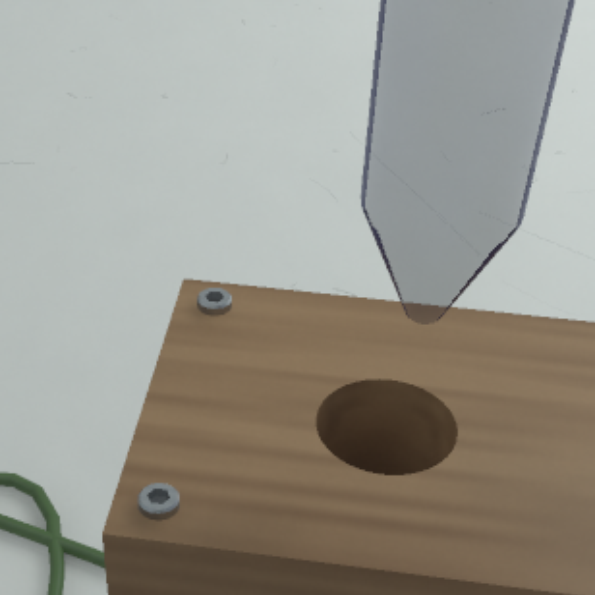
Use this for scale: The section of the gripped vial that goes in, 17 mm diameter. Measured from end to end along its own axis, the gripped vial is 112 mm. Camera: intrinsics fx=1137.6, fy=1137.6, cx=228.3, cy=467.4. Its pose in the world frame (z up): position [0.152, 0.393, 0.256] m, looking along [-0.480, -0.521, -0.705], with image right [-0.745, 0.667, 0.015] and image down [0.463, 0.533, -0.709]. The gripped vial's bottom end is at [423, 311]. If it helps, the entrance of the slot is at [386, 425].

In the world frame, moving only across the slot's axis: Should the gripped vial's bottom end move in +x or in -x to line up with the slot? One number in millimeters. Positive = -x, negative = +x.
-1.5
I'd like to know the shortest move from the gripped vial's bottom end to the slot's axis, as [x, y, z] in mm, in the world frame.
[1.5, -1.7, 0.0]
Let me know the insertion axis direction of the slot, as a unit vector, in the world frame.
[0.00, 0.00, -1.00]
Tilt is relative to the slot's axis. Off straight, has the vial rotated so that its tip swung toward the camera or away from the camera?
Away from the camera
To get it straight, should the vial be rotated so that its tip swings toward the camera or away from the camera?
Toward the camera
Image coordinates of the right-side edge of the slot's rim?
[457, 435]
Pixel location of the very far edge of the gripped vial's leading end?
[425, 299]
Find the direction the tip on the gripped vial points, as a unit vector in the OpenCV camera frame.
[0.01, 0.64, 0.76]
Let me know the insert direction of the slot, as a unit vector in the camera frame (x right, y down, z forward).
[-0.01, 0.71, 0.71]
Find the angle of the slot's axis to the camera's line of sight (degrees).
48°
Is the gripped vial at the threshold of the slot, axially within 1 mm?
no
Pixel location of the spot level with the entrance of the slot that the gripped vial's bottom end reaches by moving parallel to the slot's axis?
[404, 426]
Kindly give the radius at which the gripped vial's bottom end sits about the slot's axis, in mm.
2.2 mm
